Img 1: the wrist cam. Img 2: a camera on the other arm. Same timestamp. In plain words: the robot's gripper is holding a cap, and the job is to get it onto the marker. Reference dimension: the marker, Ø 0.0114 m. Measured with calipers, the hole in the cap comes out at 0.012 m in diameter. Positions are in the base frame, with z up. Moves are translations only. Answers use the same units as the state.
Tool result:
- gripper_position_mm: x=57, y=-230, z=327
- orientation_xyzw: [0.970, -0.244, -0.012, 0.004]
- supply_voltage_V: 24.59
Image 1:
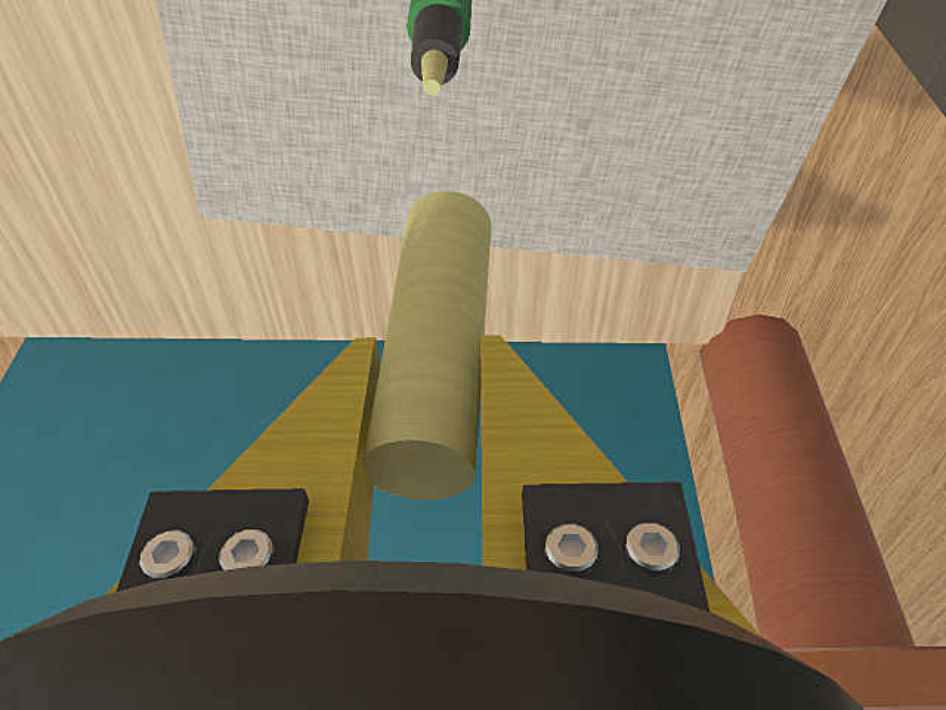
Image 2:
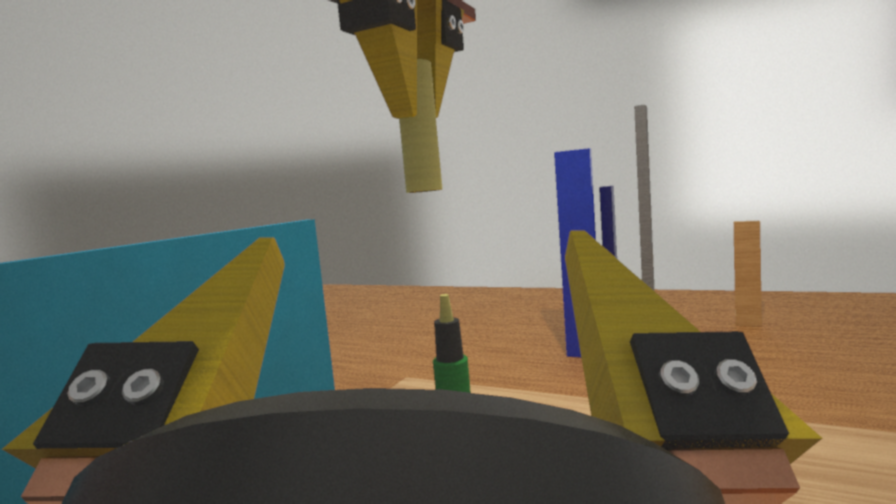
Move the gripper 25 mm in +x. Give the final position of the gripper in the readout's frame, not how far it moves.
x=82, y=-230, z=327
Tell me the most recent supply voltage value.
24.59 V
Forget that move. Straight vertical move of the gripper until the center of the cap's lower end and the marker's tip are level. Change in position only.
x=0, y=0, z=-42
